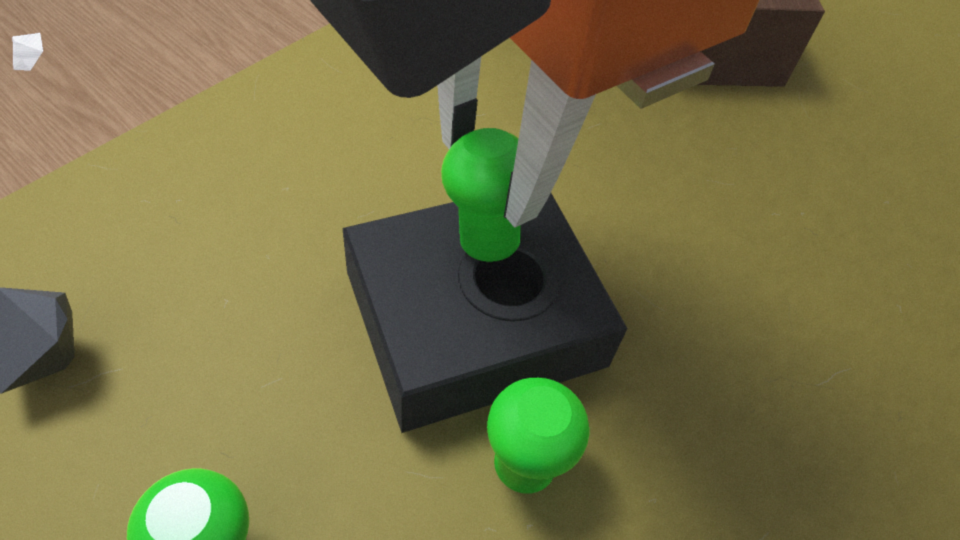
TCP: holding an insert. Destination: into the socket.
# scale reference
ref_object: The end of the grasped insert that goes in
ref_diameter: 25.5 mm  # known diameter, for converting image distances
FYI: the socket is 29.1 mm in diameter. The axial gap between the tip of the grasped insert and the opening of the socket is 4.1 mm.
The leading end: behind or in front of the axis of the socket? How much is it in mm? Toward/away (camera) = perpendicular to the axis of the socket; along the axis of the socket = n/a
12.8 mm behind
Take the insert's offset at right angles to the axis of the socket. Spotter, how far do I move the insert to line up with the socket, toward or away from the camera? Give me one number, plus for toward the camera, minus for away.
+12.8 mm
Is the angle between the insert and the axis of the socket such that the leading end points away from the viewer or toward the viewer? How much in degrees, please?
8 deg toward
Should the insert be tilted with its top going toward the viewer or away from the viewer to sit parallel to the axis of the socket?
toward
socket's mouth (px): (509, 275)
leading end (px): (490, 241)
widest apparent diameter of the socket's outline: 69 px
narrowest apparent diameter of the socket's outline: 56 px
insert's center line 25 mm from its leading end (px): (489, 195)
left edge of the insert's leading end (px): (462, 239)
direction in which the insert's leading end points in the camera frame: [0.02, 0.70, 0.71]
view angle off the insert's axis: 47 deg
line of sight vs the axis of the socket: 36 deg
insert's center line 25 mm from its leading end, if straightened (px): (496, 203)
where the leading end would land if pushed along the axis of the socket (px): (489, 247)
